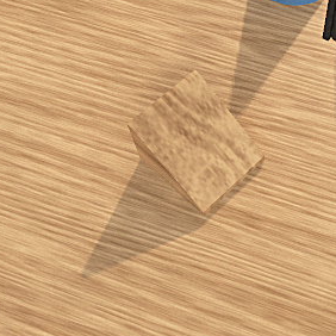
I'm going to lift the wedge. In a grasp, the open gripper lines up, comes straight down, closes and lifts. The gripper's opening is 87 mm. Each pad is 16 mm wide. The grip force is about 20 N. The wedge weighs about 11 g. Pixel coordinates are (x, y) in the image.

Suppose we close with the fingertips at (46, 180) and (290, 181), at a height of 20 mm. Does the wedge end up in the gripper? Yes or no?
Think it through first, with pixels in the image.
Way in: clear.
Between the pads: nothing. They close 6 mm short of it.
Answer: No
